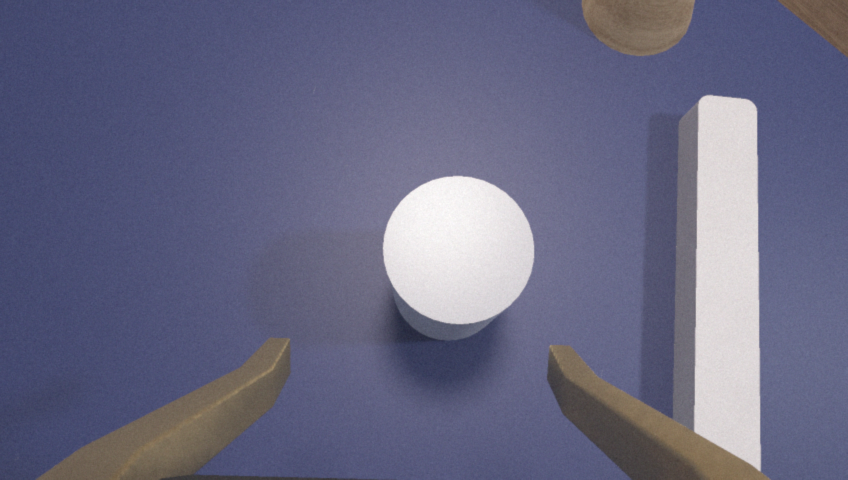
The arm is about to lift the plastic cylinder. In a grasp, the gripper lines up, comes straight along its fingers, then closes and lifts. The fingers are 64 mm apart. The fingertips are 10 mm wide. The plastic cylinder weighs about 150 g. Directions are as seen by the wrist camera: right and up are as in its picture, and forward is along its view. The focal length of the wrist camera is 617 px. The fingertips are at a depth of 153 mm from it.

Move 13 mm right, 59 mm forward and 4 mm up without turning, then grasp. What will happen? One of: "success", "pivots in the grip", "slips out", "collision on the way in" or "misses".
slips out

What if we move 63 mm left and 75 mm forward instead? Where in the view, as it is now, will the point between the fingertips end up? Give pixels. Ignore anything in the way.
[249, 320]

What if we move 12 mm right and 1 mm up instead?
[468, 357]
